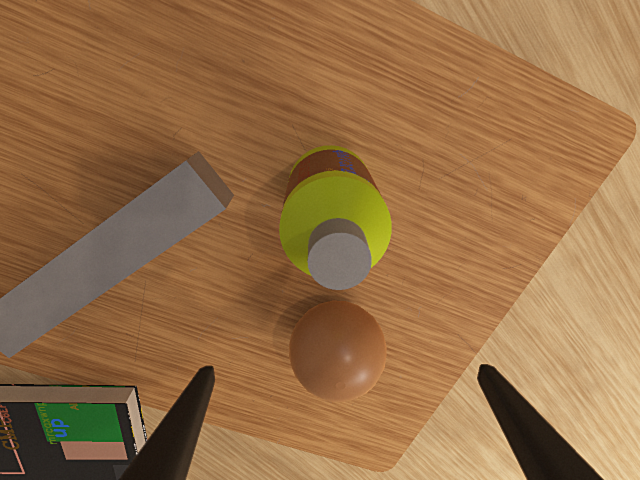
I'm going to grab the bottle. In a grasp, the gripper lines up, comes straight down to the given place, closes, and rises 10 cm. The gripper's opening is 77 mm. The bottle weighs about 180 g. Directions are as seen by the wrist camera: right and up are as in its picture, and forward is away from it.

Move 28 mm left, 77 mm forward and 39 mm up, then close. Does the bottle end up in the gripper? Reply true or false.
false
